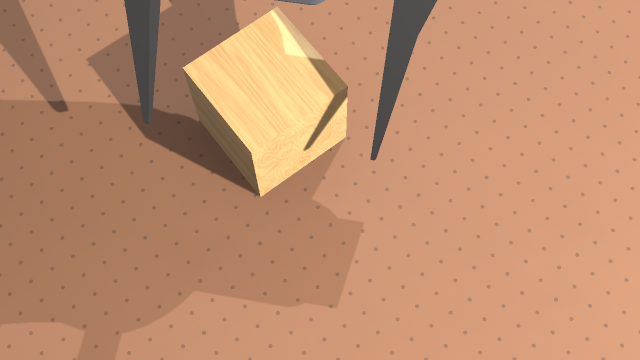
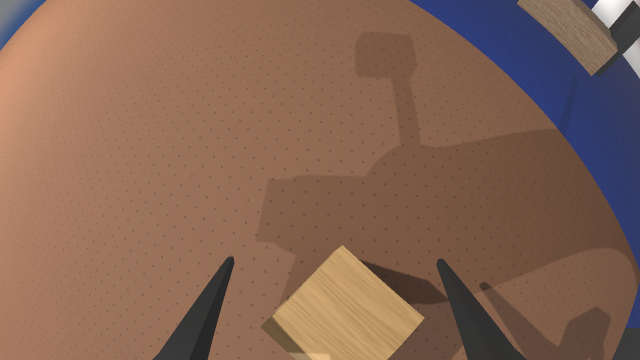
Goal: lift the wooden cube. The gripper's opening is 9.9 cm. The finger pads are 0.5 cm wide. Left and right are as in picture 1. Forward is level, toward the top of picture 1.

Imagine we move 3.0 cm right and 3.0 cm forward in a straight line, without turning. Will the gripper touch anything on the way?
Yes.
